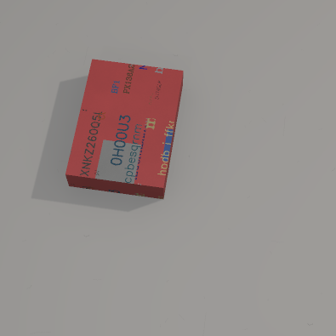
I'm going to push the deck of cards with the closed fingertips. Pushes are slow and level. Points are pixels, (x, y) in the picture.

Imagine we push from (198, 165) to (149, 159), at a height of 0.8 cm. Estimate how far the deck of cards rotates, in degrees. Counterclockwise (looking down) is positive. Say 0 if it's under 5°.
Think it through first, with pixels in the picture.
In the picture, it goes mostly left.
The center of mass is at (127, 127).
The push's line passes below the center of mass.
Pushing left, below the center of mass, turns it clockwise.
Answer: -9
